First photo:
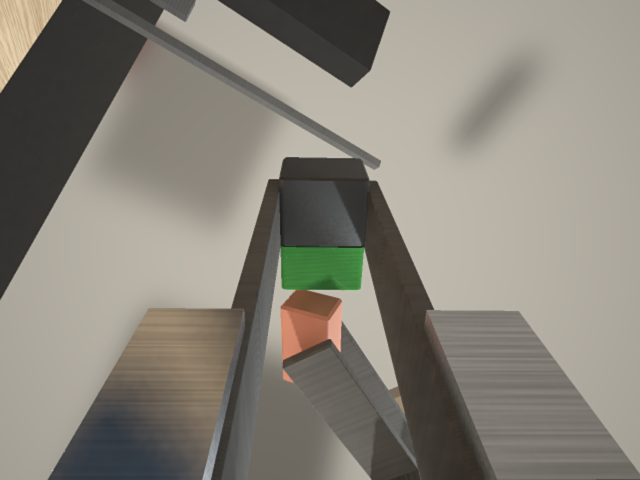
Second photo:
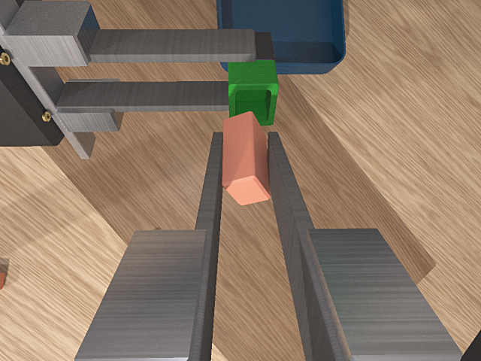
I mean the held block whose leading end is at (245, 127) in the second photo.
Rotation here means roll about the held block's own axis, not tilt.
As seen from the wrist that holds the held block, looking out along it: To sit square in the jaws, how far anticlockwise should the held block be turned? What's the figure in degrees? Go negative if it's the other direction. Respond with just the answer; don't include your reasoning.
-25

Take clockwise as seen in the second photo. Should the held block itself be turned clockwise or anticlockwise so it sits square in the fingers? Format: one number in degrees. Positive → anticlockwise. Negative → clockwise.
-25

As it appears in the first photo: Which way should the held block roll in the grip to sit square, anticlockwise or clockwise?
Anticlockwise
